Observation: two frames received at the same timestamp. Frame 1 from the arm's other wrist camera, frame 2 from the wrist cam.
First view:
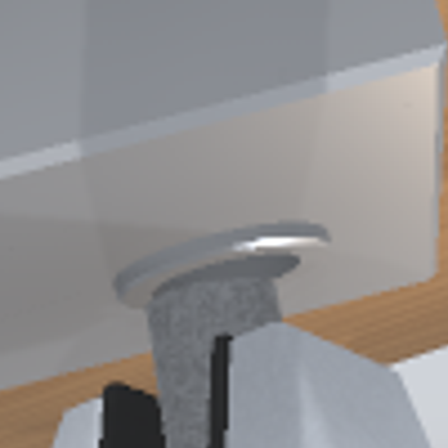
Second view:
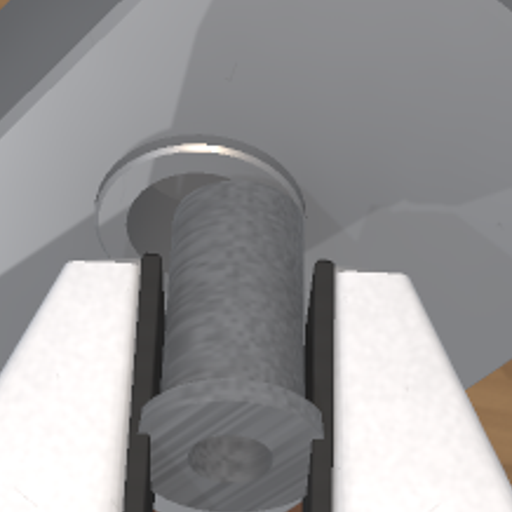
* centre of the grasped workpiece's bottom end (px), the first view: x=211, y=298
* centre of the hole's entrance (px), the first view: x=226, y=278
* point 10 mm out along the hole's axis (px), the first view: x=253, y=392
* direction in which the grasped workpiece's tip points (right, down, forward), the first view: [-0.17, -0.94, 0.31]
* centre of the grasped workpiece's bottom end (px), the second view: x=238, y=224
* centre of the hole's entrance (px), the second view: x=199, y=227
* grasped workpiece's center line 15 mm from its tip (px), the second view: x=233, y=363
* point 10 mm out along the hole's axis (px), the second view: x=194, y=310
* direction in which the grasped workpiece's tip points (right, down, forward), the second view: [0.01, -0.71, 0.71]
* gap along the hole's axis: 0.7 mm
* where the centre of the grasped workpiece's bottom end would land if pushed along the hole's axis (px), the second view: x=238, y=219
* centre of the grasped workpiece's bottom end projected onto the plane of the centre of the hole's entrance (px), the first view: x=209, y=290
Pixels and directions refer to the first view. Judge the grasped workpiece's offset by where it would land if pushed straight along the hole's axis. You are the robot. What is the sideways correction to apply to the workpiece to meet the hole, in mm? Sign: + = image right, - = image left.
+1.6 mm
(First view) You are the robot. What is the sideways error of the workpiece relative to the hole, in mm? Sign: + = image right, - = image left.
-1.6 mm
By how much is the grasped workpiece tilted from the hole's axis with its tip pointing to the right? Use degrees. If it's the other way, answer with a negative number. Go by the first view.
4
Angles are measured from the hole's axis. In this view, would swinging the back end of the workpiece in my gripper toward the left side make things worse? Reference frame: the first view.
Yes
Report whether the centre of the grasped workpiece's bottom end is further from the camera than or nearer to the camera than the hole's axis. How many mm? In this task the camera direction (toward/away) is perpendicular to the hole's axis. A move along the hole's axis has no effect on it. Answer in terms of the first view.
3.2 mm further
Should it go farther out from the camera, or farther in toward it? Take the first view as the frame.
Farther in toward the camera, 3.2 mm.
